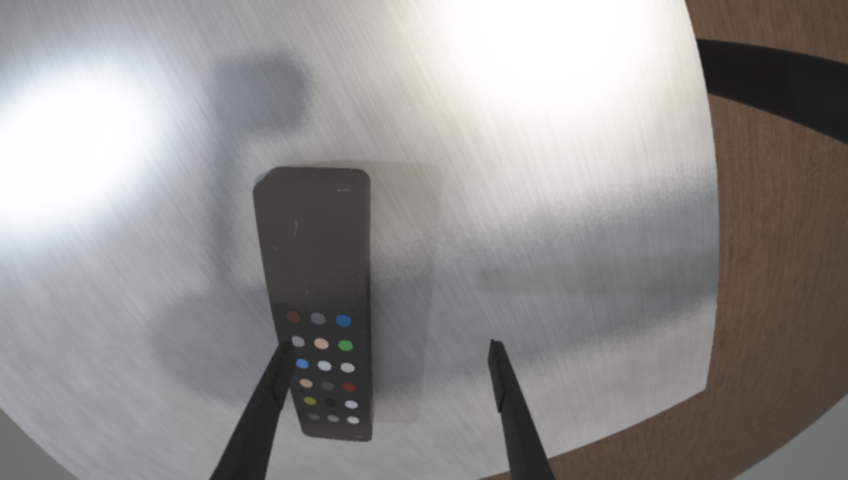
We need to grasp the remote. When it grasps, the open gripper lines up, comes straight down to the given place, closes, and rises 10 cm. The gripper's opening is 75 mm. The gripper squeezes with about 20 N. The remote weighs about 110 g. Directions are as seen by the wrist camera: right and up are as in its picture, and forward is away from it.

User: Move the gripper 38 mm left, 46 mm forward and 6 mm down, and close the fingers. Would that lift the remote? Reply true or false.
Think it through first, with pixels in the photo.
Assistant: Open fingertips: (256, 330) and (397, 335)
Their height above the table: 9 mm
Way in: clear.
The fingers overlap it by 10 mm from their tips.
Width at the pads: 45 mm
Once gripped, the pads press on it head-on.
Weight: about 110 g
Center of mass: (325, 336), 3 mm horizontally from the middle of where it's gripped
The pads can hold that.
Answer: true

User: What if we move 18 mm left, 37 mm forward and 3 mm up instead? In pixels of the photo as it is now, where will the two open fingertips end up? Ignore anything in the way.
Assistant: (284, 320) and (437, 322)

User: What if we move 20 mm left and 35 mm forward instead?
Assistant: (279, 326) and (433, 329)

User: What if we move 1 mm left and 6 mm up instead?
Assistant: (291, 333) and (486, 334)

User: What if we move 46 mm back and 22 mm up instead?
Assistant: (237, 316) and (520, 318)

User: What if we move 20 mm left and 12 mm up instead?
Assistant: (247, 315) and (437, 319)

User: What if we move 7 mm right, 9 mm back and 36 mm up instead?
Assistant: (300, 258) and (513, 256)

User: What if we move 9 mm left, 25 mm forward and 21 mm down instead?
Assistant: (297, 375) and (459, 378)
